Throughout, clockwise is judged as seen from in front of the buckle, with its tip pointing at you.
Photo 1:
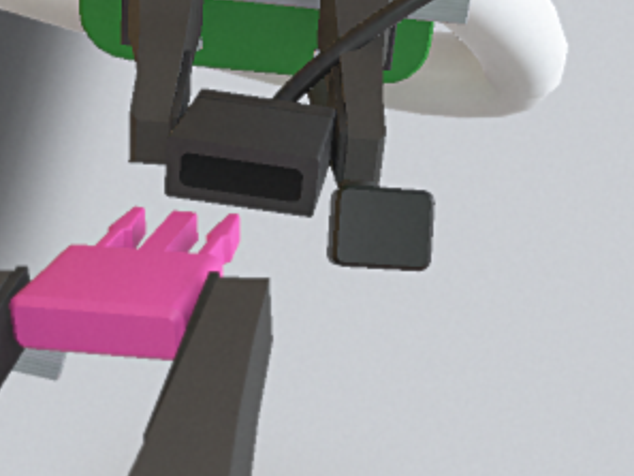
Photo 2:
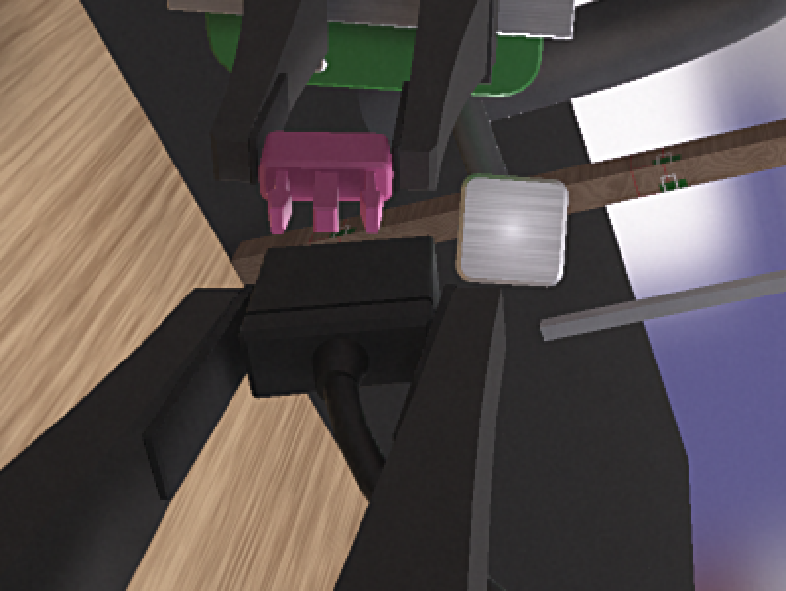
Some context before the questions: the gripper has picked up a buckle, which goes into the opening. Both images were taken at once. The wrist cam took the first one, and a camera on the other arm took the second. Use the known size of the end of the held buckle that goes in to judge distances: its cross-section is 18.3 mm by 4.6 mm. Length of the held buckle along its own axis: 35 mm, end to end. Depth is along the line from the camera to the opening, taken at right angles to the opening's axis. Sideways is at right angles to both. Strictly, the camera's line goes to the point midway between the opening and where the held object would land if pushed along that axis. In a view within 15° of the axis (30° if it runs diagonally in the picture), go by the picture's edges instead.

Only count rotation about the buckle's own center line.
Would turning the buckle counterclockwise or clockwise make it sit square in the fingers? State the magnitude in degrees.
0°

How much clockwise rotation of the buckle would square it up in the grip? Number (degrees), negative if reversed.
0

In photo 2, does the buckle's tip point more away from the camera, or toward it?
Toward
